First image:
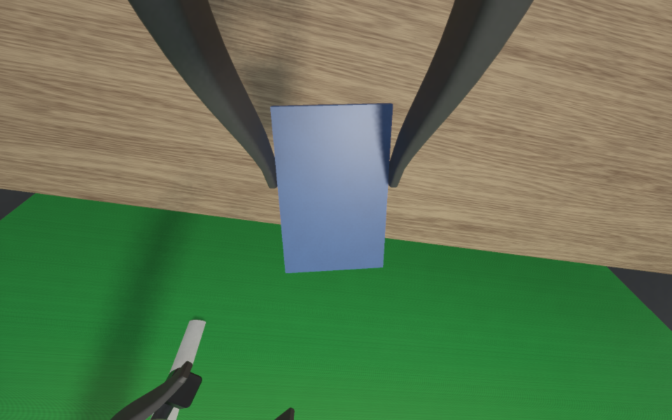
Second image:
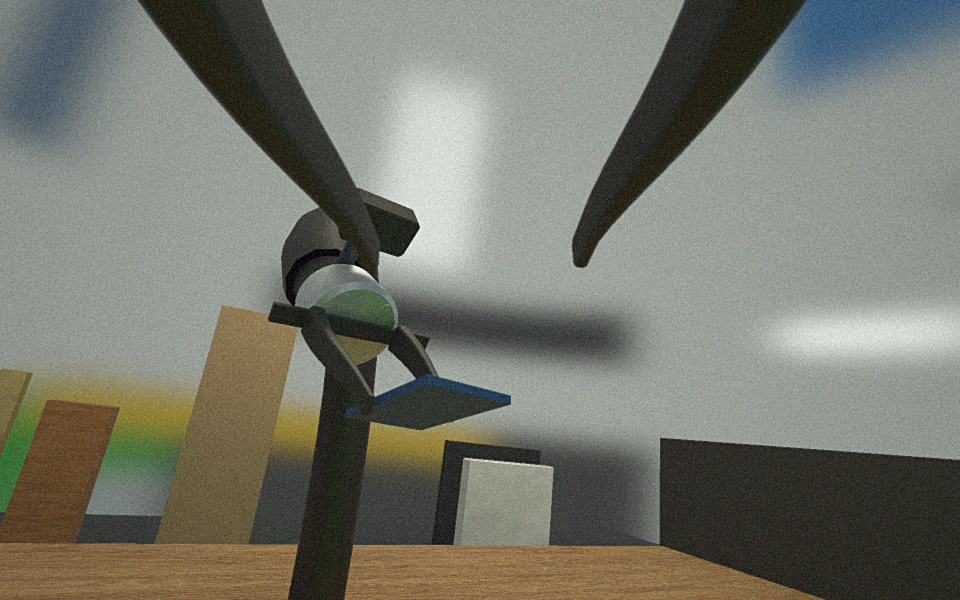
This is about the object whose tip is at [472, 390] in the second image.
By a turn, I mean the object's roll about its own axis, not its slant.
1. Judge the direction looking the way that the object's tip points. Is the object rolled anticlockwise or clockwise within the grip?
anticlockwise
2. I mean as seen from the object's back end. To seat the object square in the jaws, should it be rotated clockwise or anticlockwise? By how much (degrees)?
5° clockwise
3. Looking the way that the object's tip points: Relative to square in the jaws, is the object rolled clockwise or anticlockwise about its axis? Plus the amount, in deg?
5° anticlockwise
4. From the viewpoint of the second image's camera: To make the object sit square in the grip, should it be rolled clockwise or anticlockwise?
anticlockwise
